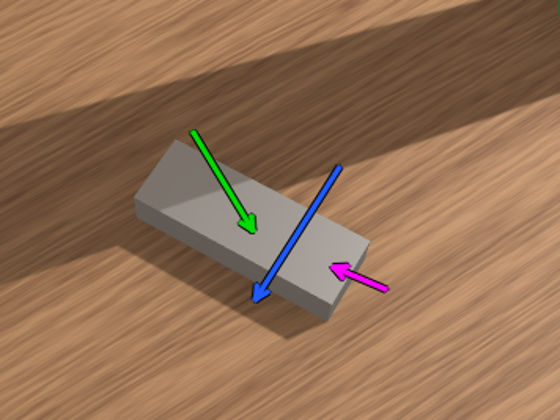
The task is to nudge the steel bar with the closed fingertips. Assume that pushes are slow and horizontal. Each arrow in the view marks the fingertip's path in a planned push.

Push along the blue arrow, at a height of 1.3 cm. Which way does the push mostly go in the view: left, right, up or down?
down

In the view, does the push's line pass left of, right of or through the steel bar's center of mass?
Right of it

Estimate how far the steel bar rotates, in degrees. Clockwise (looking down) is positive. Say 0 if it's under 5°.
49
